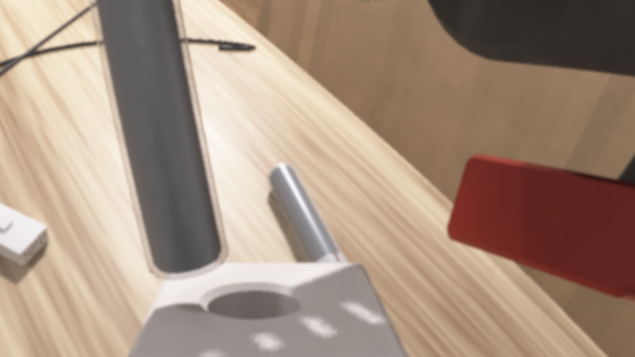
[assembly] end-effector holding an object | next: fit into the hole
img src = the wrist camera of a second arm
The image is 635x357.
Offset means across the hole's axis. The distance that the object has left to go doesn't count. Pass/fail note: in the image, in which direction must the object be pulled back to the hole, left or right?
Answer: Right
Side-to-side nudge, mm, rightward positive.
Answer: 11.0 mm
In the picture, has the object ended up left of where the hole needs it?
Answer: Yes
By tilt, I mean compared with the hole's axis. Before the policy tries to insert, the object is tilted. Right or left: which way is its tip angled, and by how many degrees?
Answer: Right, 10 degrees
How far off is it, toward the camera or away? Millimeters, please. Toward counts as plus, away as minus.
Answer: +3.5 mm
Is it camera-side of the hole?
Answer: Yes.
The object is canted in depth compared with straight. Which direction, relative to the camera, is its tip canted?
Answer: Away from the camera
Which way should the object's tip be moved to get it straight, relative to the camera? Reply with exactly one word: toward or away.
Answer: toward
